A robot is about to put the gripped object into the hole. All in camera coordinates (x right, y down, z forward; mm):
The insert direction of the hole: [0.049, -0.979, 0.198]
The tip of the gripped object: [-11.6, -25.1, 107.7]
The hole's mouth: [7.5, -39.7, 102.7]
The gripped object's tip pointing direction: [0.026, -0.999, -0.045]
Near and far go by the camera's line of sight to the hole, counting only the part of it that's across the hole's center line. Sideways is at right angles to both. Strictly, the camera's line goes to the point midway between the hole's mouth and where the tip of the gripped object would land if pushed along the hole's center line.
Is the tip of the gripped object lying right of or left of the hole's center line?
left
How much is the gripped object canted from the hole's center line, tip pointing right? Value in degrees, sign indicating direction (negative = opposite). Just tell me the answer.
-2
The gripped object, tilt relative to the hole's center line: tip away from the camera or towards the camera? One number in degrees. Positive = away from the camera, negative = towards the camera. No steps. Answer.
-14
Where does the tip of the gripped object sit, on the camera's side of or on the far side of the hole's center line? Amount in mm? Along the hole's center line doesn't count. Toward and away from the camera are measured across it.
far side, 8.6 mm
